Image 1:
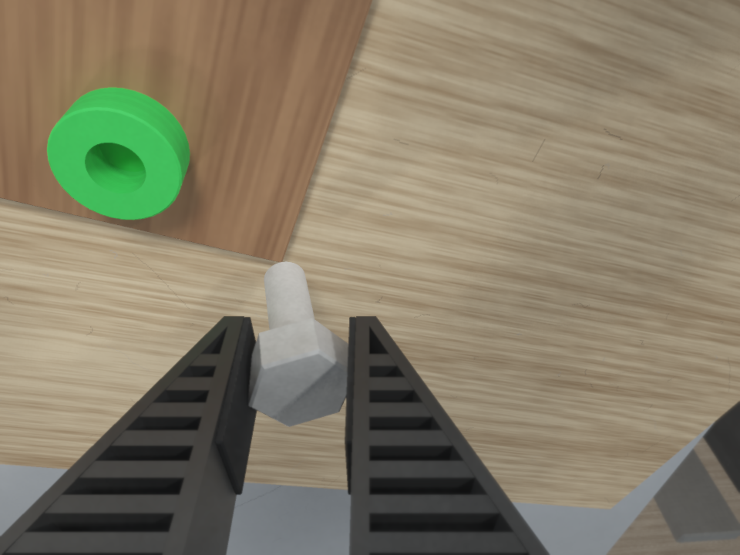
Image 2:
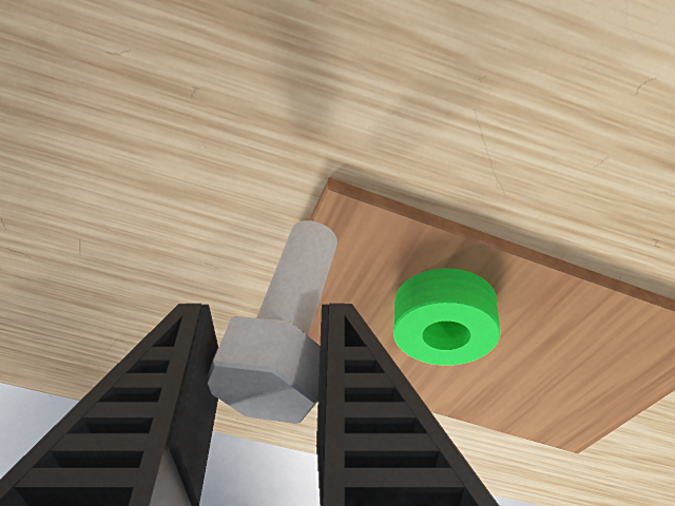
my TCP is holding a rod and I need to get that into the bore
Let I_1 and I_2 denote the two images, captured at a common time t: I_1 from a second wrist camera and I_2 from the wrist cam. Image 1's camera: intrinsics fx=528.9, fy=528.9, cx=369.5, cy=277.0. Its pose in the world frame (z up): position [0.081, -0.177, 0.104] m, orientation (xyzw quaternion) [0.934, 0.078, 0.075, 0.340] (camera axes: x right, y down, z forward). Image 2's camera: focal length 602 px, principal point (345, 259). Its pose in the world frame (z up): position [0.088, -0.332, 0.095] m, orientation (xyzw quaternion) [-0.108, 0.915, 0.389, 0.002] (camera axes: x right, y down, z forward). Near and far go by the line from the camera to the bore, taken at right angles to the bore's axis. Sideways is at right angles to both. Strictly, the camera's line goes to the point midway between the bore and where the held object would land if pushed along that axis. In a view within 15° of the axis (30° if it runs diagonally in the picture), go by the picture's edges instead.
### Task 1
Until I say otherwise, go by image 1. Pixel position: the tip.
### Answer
(284, 278)
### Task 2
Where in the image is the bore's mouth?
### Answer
(115, 168)
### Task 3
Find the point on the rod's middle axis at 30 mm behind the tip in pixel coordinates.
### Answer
(301, 378)
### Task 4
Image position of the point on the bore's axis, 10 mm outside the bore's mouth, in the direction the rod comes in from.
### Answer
(99, 197)
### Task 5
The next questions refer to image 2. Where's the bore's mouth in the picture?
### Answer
(446, 335)
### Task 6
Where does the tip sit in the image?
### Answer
(313, 237)
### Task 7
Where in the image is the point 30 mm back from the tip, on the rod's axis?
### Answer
(264, 377)
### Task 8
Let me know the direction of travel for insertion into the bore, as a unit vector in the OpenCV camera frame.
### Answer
[0.09, -0.71, 0.70]
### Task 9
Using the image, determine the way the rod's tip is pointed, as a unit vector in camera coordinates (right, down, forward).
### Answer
[0.22, -0.74, 0.63]
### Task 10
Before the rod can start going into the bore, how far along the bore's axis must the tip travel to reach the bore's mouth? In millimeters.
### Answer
0.8 mm
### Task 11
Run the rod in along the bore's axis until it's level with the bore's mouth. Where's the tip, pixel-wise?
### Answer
(314, 234)
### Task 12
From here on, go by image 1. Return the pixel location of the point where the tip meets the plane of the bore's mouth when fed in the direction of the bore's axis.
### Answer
(285, 276)
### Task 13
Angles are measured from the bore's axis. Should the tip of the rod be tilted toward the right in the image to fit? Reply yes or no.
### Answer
yes
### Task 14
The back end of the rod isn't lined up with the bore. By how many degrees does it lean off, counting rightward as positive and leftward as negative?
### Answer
+6°
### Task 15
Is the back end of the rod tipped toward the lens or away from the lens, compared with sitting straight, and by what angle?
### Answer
Toward the lens, 7°
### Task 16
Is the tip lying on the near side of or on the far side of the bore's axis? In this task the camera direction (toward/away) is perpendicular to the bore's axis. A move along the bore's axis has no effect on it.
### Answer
far side
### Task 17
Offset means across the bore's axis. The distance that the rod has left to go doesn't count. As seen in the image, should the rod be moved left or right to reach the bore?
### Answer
Left
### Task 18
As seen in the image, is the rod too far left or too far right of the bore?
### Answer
Too far right
